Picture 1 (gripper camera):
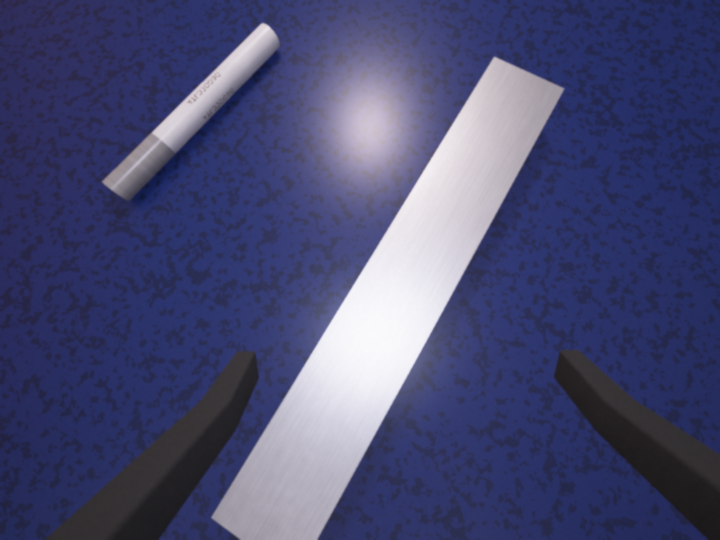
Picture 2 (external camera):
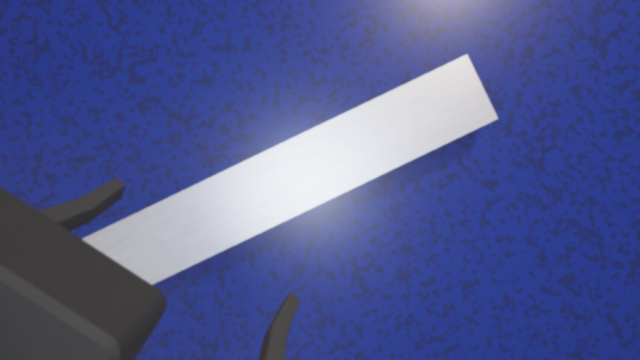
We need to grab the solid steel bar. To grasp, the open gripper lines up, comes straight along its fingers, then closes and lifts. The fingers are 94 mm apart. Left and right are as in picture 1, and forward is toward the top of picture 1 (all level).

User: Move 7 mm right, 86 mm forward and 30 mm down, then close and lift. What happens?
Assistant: The fingers miss it, and close on air.

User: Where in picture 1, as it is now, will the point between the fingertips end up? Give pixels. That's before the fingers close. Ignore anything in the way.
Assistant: (408, 166)

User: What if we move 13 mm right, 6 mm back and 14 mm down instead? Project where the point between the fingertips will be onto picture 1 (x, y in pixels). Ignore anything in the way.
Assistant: (440, 380)

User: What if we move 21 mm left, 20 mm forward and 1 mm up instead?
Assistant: (339, 301)

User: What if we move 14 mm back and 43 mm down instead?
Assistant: (395, 396)

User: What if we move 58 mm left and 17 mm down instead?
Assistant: (243, 363)

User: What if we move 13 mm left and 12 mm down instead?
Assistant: (364, 363)

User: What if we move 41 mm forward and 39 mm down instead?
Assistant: (393, 267)

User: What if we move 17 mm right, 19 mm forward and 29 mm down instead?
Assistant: (438, 315)
